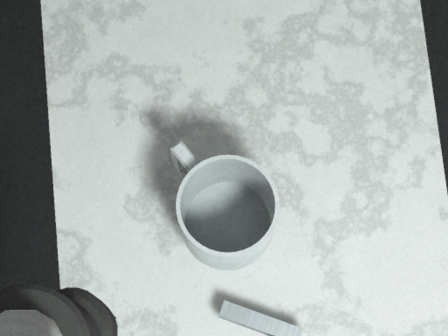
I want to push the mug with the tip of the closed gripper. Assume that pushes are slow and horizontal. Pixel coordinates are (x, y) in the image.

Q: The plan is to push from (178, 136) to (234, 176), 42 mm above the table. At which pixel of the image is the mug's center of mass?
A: (223, 211)

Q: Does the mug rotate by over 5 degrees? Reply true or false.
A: true
